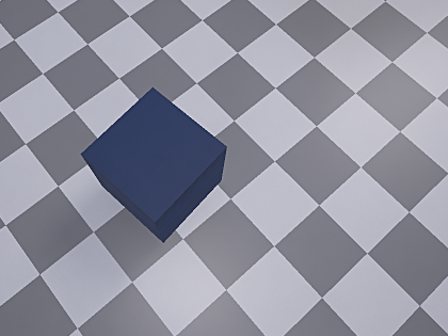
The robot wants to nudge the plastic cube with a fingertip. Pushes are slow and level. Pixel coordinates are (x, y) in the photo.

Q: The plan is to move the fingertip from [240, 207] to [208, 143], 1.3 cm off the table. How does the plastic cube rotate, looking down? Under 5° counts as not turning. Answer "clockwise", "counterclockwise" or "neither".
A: counterclockwise
